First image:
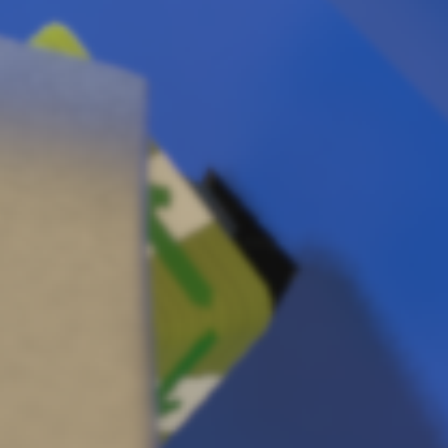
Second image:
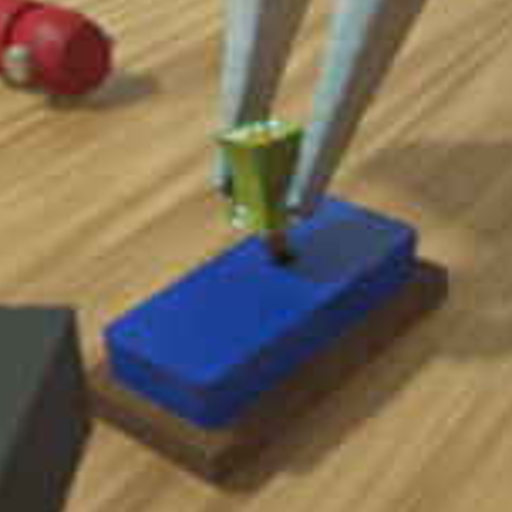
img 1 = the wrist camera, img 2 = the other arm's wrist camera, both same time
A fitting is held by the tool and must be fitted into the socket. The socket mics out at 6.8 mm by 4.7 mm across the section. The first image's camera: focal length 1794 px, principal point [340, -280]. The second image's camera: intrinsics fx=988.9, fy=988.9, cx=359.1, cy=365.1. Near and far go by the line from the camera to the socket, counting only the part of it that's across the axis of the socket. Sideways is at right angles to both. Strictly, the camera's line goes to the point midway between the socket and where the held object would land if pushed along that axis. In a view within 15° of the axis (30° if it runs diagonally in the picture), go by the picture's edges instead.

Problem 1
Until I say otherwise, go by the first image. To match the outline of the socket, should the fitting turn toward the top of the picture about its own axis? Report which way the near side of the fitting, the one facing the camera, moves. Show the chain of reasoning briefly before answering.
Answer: Across its tip, its midline runs from [195, 196] to [225, 236]
Matched to the socket, that would run from [194, 199] to [227, 234]
So it's rolled about 7° toward the bottom of the picture
Answer: yes

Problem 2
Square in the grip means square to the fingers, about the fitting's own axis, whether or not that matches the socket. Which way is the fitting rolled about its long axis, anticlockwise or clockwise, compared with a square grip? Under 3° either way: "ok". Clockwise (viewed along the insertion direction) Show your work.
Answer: Across its tip, its midline runs from [195, 196] to [225, 236]
Square in the fingers, that would run from [192, 203] to [229, 230]
So it's rolled about 19° clockwise
Answer: clockwise

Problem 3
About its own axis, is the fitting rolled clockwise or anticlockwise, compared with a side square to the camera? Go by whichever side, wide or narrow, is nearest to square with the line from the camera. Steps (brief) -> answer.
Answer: Across its tip, its midline runs from [195, 196] to [225, 236]
Square to the camera, that would run from [202, 192] to [219, 241]
So it's rolled about 23° anticlockwise
Answer: anticlockwise

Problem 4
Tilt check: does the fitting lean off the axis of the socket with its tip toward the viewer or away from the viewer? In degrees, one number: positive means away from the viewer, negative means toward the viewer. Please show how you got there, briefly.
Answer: Tip at [210, 216]
10 mm back along its center line: [84, 265]
If it were straight, that would be at [65, 273]
The difference has a component of 18.9 px toward the viewer
At about 13.58 px/mm, that's 18.9 / 13.58 = 1.4 mm
Its rear end leans asin(1.4 / 10) = 8° that way, so its tip points away from the viewer
Answer: 8

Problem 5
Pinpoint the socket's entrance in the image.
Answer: [234, 252]

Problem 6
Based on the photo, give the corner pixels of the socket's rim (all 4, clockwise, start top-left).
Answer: [211, 174], [293, 267], [257, 330], [177, 237]

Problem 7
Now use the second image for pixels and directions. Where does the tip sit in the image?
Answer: [275, 257]

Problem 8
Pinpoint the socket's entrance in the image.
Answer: [284, 258]

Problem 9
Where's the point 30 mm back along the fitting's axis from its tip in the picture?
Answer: [261, 144]

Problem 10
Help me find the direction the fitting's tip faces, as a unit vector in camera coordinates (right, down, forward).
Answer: [0.08, 0.85, 0.52]

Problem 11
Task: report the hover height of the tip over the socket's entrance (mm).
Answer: 1.0 mm

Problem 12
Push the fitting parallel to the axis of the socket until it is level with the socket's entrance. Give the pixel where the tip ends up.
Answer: [276, 260]

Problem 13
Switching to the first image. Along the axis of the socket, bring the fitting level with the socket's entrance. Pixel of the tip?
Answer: [223, 211]
